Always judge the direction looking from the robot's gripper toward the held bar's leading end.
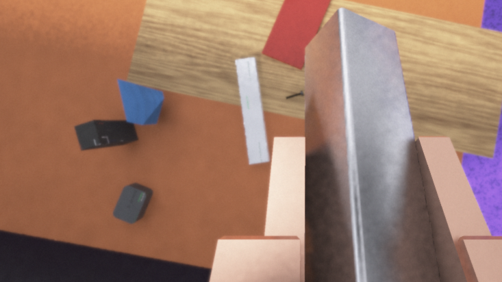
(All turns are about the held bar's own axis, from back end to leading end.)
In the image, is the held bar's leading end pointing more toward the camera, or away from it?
away
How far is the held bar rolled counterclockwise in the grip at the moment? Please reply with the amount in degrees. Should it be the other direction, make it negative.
-28
